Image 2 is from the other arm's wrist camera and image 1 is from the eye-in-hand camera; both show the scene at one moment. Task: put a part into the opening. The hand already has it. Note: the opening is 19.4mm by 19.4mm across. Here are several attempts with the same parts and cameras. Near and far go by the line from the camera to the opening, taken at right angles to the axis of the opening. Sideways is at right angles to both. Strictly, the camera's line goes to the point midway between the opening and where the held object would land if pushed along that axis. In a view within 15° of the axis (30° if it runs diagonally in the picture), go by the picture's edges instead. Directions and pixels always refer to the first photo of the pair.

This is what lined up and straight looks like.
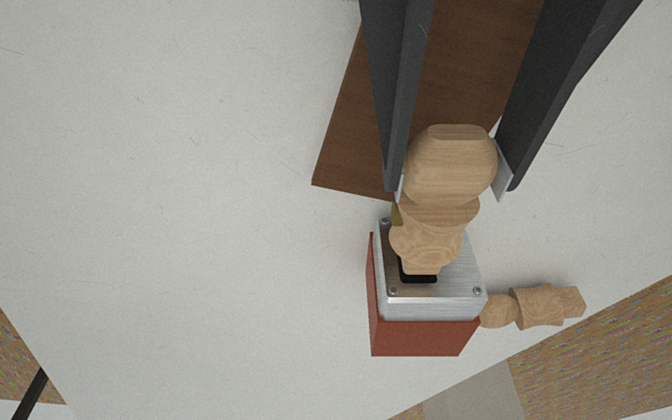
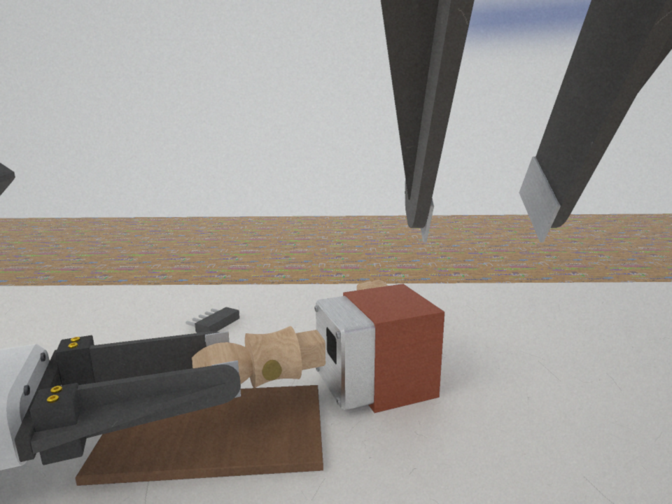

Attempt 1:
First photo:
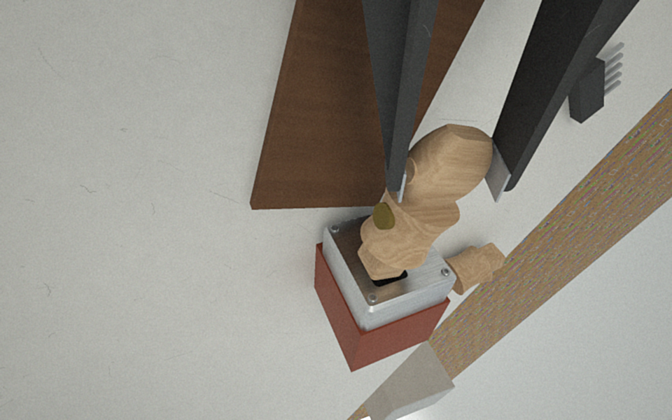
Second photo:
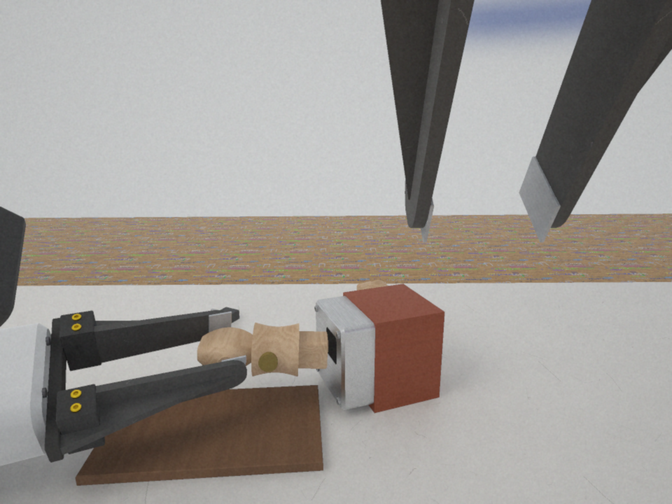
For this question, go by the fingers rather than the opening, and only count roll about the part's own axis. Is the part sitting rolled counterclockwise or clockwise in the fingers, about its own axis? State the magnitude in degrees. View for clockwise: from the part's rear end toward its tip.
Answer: counterclockwise, 24°

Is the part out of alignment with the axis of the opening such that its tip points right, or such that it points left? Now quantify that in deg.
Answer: left, 15°

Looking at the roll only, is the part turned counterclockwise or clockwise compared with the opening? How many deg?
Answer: 0°

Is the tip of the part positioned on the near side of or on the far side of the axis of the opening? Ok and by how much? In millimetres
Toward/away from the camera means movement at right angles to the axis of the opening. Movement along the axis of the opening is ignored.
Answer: near side, 2.5 mm

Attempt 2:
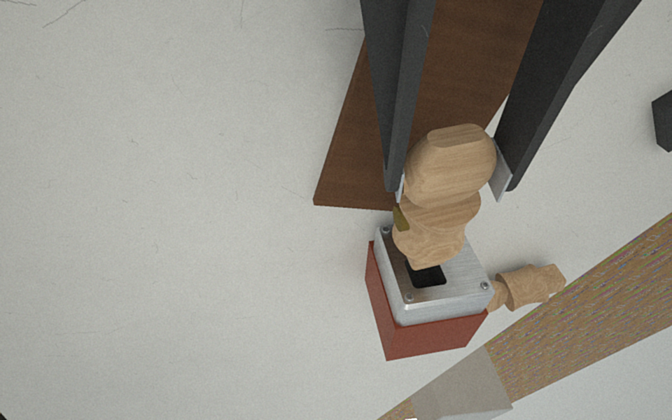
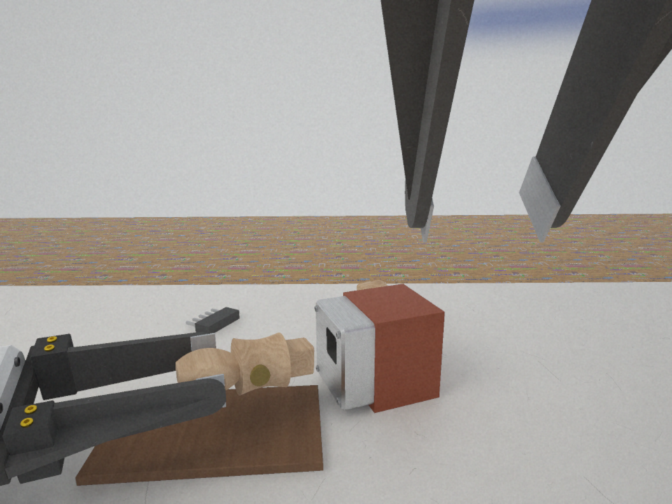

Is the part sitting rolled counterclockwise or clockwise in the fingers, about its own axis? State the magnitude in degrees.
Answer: counterclockwise, 14°

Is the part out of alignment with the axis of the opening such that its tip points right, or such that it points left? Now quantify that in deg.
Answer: 0°

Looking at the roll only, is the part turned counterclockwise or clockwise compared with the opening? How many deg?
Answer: counterclockwise, 4°

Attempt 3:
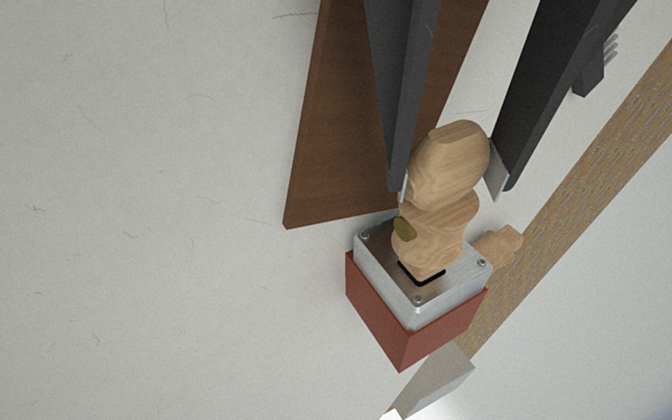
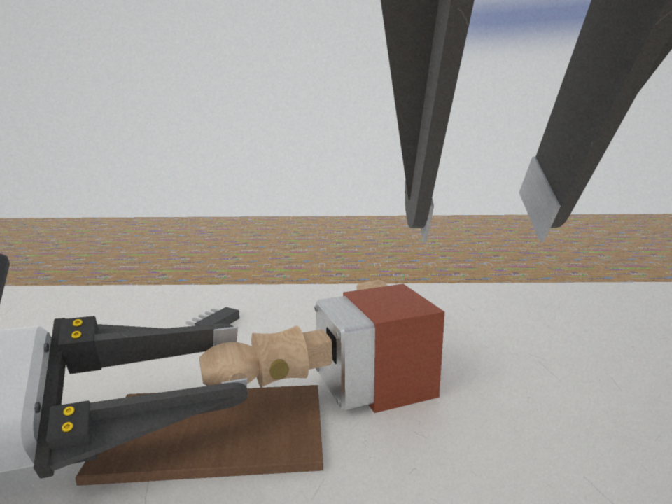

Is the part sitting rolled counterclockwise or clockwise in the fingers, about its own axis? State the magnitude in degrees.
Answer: counterclockwise, 30°

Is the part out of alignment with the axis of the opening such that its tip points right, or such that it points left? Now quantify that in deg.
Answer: 0°

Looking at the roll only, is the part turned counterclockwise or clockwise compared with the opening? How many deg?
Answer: 0°

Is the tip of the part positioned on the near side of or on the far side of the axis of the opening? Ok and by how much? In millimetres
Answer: far side, 0.3 mm
